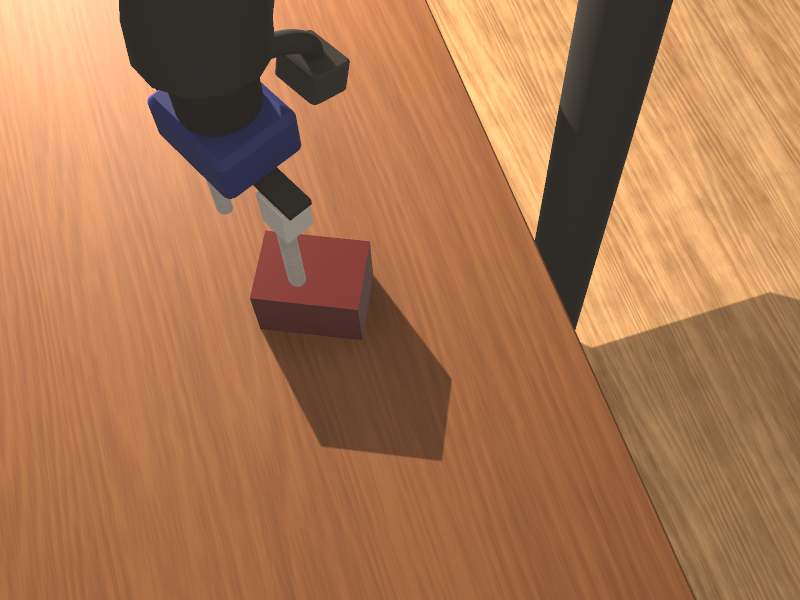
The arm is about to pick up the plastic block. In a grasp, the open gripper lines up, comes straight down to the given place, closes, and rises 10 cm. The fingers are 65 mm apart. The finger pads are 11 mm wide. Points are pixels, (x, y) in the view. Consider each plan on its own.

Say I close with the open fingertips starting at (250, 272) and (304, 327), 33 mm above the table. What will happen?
It slips out as the fingers close.

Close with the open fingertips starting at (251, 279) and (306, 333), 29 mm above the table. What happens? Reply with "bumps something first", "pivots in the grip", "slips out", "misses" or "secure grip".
slips out

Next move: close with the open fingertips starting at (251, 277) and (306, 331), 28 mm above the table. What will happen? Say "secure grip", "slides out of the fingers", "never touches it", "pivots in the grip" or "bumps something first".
slides out of the fingers
